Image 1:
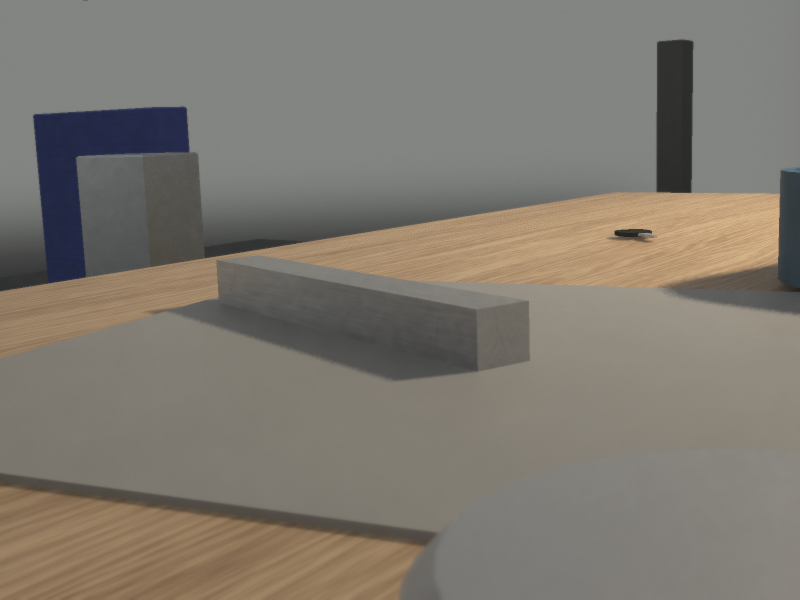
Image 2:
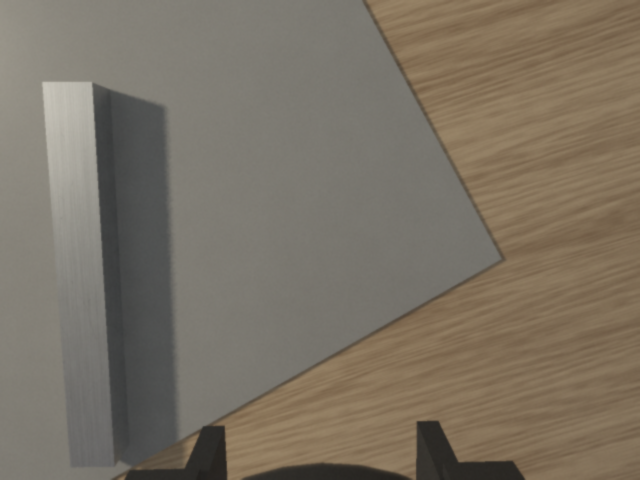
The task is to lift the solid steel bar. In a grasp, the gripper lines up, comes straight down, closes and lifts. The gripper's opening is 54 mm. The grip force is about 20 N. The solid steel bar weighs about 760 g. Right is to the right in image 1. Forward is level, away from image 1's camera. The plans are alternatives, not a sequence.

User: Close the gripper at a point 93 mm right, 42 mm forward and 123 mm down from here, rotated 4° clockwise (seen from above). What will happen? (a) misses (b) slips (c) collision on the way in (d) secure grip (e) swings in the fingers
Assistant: c

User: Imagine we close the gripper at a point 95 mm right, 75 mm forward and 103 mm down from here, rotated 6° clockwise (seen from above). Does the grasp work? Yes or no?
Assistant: No

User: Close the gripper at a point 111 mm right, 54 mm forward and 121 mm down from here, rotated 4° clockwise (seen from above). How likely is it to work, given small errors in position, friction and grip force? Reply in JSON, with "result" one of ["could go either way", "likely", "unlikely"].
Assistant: {"result": "likely"}

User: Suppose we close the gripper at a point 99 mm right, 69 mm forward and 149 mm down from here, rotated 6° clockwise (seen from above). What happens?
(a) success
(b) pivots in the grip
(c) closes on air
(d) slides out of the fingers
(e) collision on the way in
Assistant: e

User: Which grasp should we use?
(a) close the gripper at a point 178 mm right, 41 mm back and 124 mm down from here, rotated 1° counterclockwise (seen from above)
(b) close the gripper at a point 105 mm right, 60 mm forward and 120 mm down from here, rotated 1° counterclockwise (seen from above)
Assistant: (b)

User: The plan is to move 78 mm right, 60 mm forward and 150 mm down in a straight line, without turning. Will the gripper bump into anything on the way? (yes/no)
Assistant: yes

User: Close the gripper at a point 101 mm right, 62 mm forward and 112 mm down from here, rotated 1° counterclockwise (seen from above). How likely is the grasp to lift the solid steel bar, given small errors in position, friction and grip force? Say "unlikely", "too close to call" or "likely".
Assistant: too close to call

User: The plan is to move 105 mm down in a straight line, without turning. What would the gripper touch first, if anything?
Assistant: Nothing

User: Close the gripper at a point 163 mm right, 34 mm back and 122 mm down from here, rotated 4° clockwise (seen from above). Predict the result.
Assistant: It swings in the fingers, since they grip too far from its center of mass.

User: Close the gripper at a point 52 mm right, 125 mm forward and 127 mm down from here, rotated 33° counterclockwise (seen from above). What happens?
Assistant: It swings in the fingers, since they grip too far from its center of mass.
